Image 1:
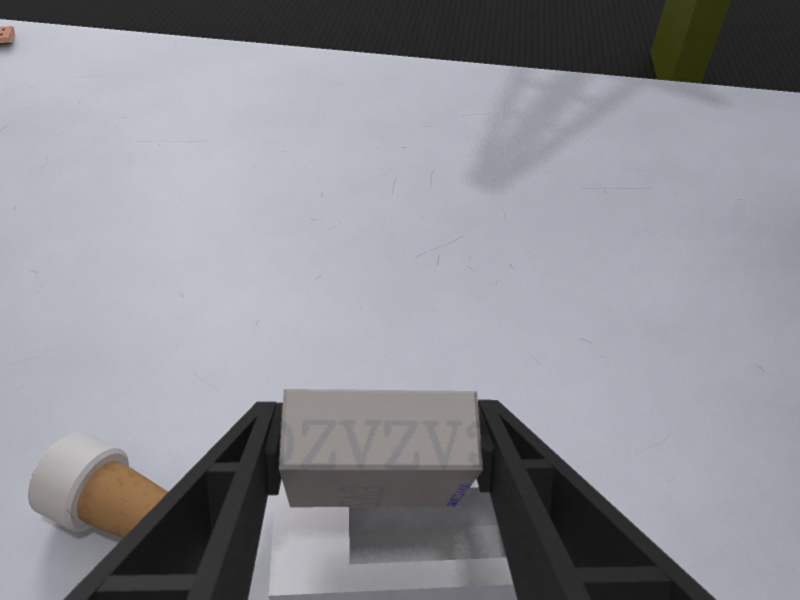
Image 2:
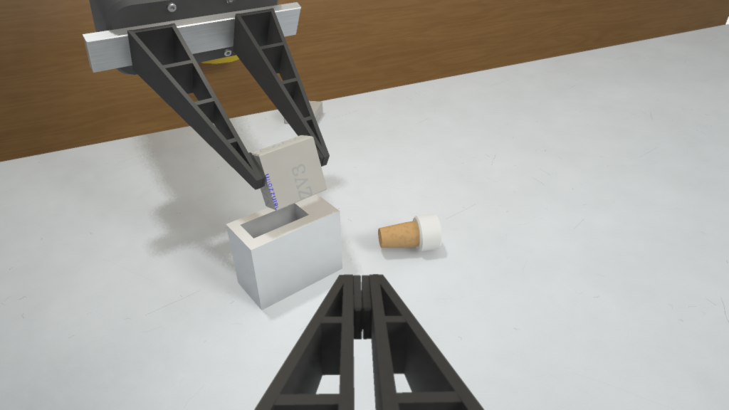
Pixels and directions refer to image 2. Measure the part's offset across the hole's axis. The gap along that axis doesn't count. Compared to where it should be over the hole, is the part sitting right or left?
right

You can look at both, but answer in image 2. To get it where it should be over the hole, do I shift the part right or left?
left

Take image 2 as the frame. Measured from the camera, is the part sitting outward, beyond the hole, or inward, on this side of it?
Outward

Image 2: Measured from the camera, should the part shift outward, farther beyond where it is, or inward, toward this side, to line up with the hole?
Inward

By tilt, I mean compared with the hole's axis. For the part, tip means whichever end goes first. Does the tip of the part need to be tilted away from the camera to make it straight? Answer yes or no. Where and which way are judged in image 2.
yes

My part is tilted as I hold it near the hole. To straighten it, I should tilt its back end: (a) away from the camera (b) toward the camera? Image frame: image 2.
b

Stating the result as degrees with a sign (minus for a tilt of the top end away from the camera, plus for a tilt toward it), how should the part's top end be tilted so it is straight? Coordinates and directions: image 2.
+15°

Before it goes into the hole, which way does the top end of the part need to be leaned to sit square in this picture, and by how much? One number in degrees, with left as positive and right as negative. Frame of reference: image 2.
-9°

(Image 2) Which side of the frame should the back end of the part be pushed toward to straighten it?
Right
